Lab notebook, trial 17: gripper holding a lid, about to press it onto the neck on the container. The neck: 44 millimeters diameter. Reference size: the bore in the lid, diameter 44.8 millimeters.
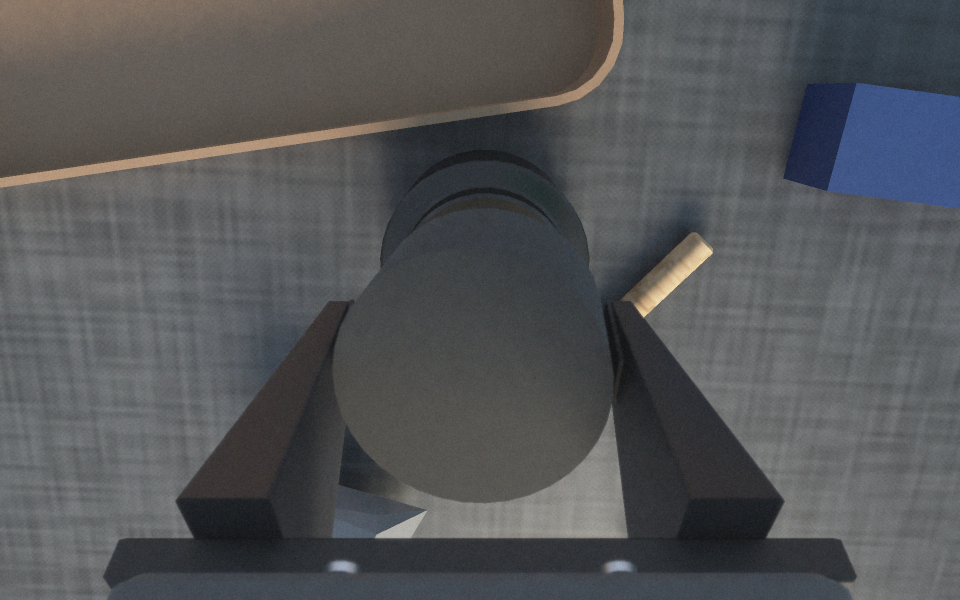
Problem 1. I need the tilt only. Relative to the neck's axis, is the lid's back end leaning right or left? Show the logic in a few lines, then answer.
Leading end at (486, 320)
20 mm back along its center line: (476, 361)
If it were straight, that would be at (487, 355)
The difference has a component of 11.4 px left
At about 5.5 px/mm, that's 11.4 / 5.5 = 2.1 mm
Its back end leans asin(2.1 / 20) = 6° that way, so its leading end points right
Answer: Left
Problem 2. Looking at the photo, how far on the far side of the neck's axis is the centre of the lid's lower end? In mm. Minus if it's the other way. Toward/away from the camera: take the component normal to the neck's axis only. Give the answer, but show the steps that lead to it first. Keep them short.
Leading end at (486, 320), neck at (485, 280)
Gap along the axis ≈ 32.1 mm
Pushed straight on, it lands at (485, 280)
Its miss has a component of 0.6 px closer to the camera
Scale that way ≈ 3.8 px/mm
Offset = 0.6 / 3.8 = 0.2 mm
Answer: -0.2
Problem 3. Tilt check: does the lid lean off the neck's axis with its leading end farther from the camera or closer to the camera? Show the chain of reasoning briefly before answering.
Leading end at (486, 320)
20 mm back along its center line: (476, 361)
If it were straight, that would be at (487, 355)
The difference has a component of 5.6 px farther from the camera
At about 5.13 px/mm, that's 5.6 / 5.13 = 1.1 mm
Its back end leans asin(1.1 / 20) = 3° that way, so its leading end points closer to the camera
Answer: Closer
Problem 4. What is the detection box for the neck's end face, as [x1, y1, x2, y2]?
[402, 197, 568, 358]
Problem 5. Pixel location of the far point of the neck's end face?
(487, 358)
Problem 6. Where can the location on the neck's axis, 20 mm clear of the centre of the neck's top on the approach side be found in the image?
(485, 303)
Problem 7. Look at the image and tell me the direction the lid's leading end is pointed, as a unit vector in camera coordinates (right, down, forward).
[0.10, -0.34, 0.93]
